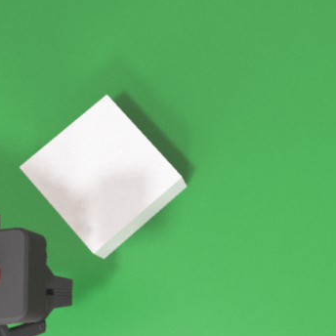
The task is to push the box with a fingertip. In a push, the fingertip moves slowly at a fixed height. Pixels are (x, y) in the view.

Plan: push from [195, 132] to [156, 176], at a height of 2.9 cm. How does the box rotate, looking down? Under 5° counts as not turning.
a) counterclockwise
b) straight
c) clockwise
c
